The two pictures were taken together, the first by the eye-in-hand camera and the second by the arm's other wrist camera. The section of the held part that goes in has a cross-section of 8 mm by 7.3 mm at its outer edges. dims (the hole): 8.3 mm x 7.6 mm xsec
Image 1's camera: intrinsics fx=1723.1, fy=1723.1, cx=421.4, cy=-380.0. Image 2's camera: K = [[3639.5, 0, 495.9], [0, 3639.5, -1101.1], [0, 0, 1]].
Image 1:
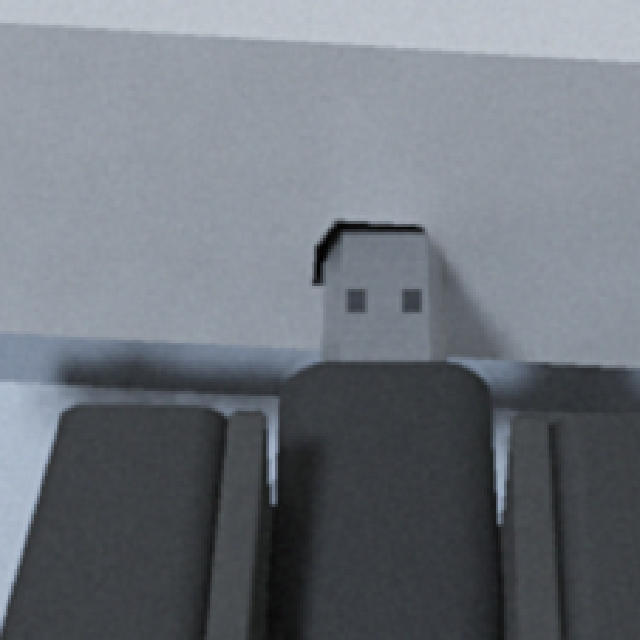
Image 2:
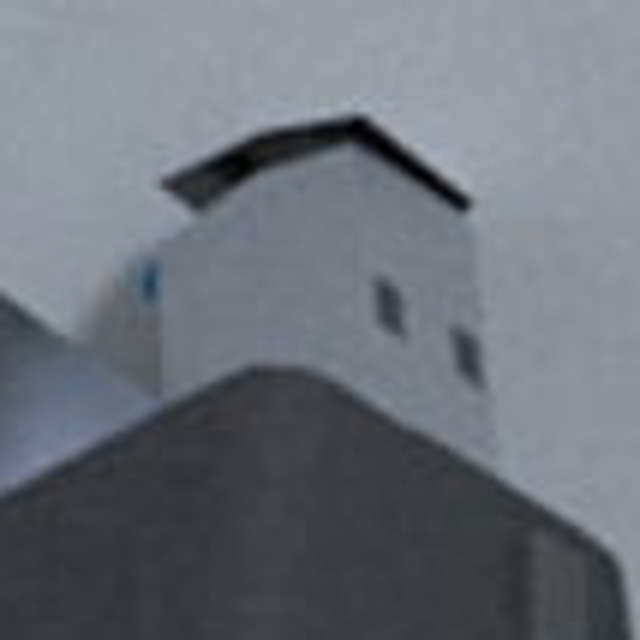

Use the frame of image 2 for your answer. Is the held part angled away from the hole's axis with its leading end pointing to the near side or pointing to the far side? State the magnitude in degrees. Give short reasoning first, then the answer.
If it were straight, the held part would be seen about 55° from end-on
It's seen about 52° from end-on
Its back end leans 55 - 52 = 3° to the near side, so its leading end points to the far side
Answer: 3 degrees to the far side
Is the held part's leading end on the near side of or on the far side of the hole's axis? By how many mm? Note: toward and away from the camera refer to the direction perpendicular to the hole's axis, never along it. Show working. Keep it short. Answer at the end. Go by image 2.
Image 2: leading end at (328, 234), hole at (328, 202)
Image 1: leading end at (383, 269), hole at (375, 256)
Let g be the gap along the axis, d the offset away from image 2's camera, and s the offset to the right in image 2
s ≈ 0.1 mm
In image 2 it looks 1.0 mm out along the axis: 0.82 g + 0.57 d = 1.0
In image 1 it looks 0.6 mm across the axis (right is positive): 0.72 d + 0.7 s = 0.6
Solving: g = 0.7 mm, d = 0.7 mm
Answer: 0.7 mm to the far side
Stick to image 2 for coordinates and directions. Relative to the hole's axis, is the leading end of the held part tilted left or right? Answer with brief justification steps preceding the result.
Leading end at (328, 234)
10 mm back along its center line: (349, 517)
If it were straight, that would be at (313, 530)
The difference has a component of 34.8 px right
At about 33.86 px/mm, that's 34.8 / 33.86 = 1.0 mm
Its back end leans asin(1.0 / 10) = 6° that way, so its leading end points left
Answer: left
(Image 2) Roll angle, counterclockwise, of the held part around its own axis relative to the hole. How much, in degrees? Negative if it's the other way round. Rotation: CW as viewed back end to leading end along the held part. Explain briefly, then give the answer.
Across its leading end, its midline runs from (245, 290) to (413, 176)
Matched to the hole, that would run from (240, 287) to (417, 180)
So it's rolled about 4° counterclockwise
Answer: 4
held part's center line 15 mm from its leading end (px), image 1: (384, 470)
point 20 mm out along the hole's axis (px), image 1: (365, 556)
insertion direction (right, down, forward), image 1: [0.01, -0.58, 0.82]
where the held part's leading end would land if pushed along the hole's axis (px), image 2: (329, 217)
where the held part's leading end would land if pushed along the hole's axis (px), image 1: (383, 260)
